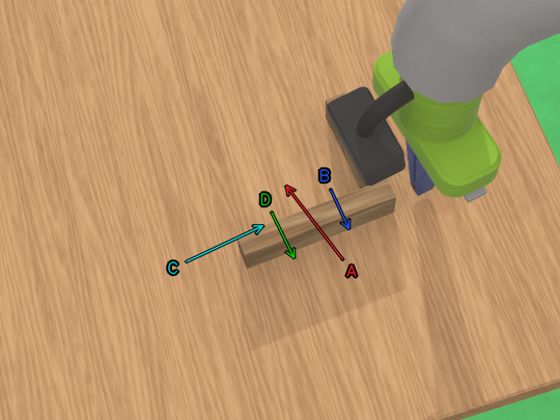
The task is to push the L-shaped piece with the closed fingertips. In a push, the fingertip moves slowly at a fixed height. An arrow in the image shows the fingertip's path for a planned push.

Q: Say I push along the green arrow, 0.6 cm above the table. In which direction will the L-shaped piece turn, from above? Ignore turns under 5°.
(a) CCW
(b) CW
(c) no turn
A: a
